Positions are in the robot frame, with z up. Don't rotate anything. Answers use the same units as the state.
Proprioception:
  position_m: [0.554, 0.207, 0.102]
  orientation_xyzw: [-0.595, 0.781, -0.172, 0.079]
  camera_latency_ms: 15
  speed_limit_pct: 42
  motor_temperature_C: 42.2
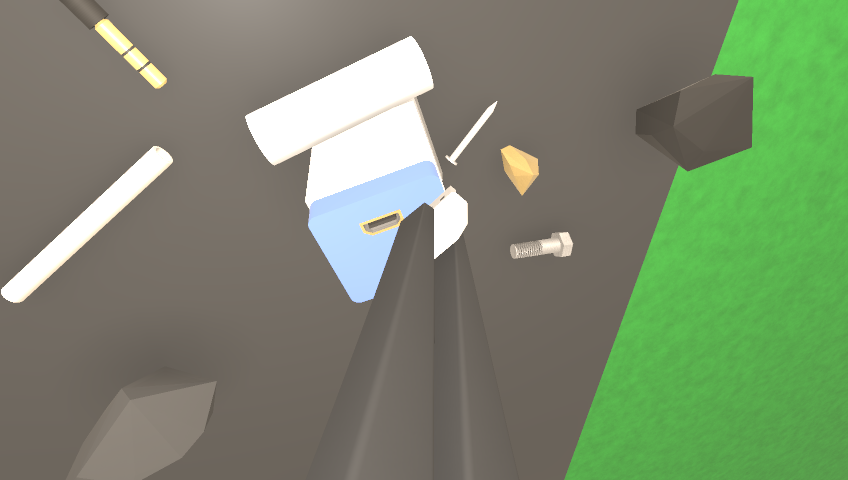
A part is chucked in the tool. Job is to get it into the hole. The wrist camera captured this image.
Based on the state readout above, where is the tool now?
[0.554, 0.207, 0.102]
